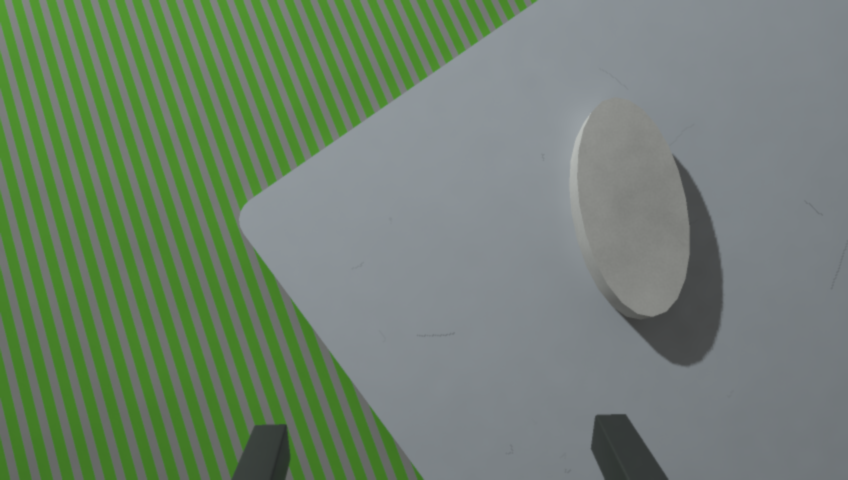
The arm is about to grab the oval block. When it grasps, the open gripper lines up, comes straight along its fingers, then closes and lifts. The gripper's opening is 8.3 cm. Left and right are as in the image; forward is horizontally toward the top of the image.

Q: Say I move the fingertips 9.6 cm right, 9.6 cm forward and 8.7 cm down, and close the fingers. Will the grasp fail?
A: No.

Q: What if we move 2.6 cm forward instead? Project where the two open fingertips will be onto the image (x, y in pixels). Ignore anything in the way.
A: [294, 342] and [586, 335]

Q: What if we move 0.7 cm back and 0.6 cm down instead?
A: [290, 464] and [586, 455]
